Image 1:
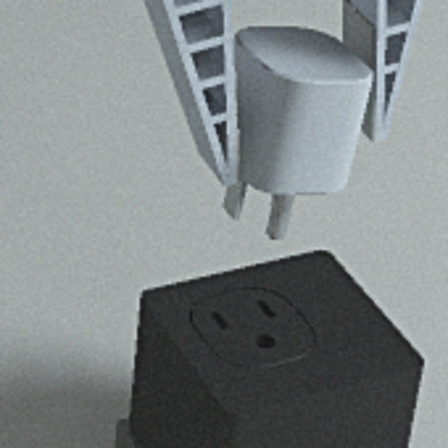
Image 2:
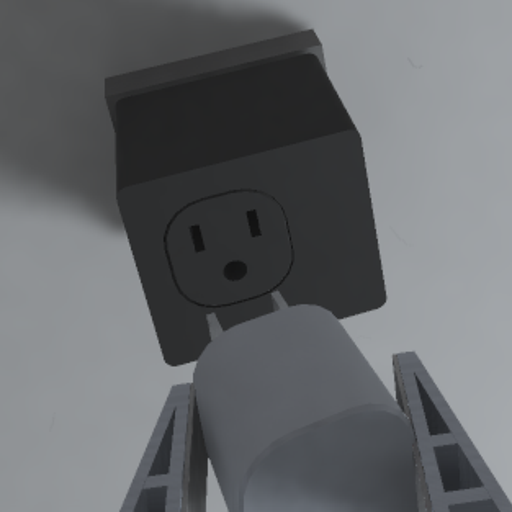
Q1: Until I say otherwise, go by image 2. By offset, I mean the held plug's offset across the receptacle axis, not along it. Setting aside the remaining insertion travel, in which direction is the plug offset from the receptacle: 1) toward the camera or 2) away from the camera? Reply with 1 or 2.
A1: 1

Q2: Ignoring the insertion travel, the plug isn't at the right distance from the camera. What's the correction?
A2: Move it farther from the camera.

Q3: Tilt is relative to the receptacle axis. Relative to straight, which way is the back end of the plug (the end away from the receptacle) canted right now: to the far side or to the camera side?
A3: Camera side

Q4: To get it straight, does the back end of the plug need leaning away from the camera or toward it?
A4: Away from the camera

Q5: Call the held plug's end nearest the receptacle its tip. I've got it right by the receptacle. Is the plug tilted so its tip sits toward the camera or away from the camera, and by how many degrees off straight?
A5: Tip away from the camera, 6°

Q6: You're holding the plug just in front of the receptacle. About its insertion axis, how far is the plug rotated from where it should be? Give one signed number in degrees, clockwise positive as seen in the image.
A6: +3°

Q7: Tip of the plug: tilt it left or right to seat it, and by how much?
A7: Right by 10°
